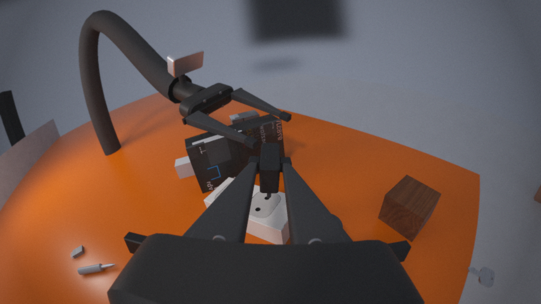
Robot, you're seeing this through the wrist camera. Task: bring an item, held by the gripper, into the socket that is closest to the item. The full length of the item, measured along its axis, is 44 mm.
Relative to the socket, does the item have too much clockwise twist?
No.
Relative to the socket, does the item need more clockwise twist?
Yes.
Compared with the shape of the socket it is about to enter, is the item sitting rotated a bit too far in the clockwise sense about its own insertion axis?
No
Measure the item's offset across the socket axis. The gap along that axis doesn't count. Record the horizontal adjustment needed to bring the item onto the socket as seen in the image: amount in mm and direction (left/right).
9.4 mm left
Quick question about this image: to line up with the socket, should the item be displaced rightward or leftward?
It should be displaced leftward.
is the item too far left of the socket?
no
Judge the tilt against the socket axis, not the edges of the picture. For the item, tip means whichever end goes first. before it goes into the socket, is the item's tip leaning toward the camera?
no
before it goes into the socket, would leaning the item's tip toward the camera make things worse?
no
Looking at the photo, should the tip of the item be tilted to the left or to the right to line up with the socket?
To the right.
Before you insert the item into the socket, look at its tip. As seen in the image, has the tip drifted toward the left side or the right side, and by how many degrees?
The left side, 8 degrees
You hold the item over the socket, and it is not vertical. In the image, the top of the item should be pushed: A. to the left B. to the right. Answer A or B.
A
